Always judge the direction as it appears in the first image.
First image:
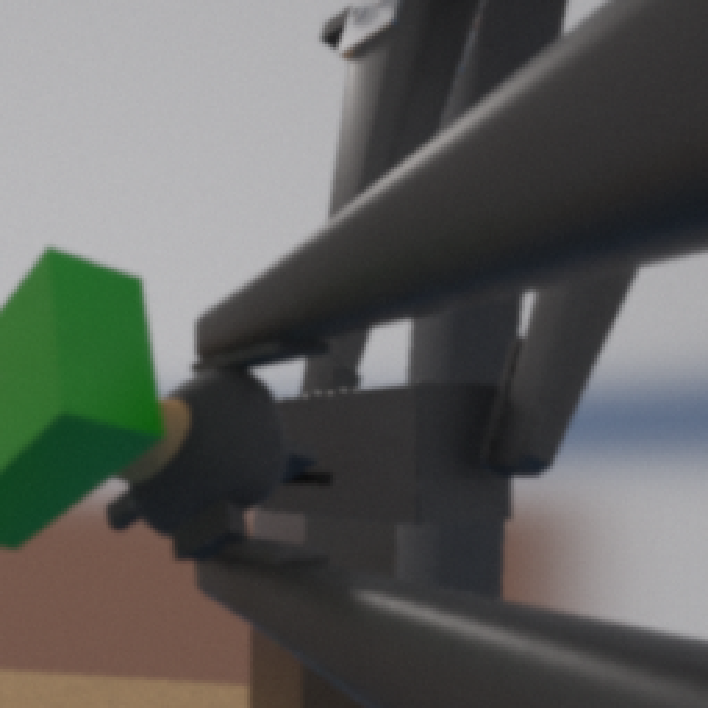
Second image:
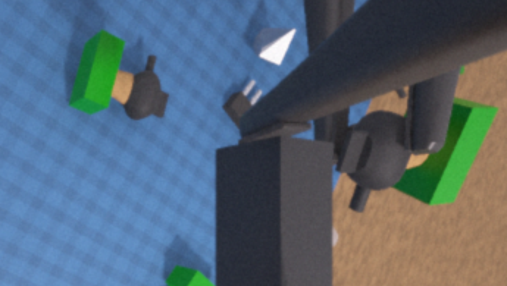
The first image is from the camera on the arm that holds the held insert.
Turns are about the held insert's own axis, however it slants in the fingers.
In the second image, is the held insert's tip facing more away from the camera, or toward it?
toward
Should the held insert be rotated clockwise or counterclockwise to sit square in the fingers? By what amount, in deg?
clockwise, 26°
